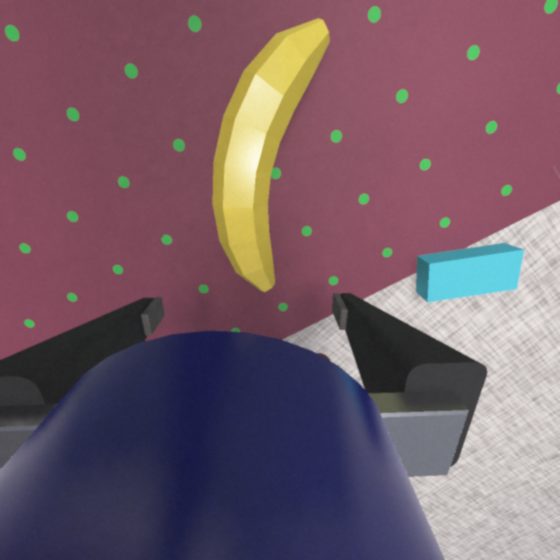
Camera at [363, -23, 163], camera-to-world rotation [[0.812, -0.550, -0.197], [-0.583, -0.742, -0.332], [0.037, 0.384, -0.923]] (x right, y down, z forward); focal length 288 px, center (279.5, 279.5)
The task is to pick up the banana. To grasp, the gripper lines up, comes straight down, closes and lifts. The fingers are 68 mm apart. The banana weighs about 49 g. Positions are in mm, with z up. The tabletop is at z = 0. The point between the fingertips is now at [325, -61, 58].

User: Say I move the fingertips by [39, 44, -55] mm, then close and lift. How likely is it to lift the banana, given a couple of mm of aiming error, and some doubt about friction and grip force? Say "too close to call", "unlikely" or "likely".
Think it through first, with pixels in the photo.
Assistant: Open fingertips: [194, 151] and [329, 150]
Their height above the table: 4 mm
Way in: clear.
The fingers overlap it by 20 mm from their tips.
Width at the pads: 32 mm
Once gripped, the pads press on it about 15° from head-on.
Weight: about 49 g
Center of mass: [254, 170], 10 mm horizontally from the middle of where it's gripped
The pads can hold that.
Answer: likely

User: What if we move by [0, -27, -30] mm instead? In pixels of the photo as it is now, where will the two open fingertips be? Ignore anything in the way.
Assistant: [219, 316] and [347, 312]

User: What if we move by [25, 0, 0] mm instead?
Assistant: [212, 271] and [386, 267]

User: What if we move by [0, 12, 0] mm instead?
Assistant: [140, 283] and [315, 279]

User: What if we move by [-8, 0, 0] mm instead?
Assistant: [148, 316] and [314, 312]

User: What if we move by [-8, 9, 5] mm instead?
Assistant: [127, 307] and [306, 302]

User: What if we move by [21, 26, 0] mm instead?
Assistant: [155, 222] and [344, 219]

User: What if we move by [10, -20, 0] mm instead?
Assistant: [215, 326] and [376, 322]
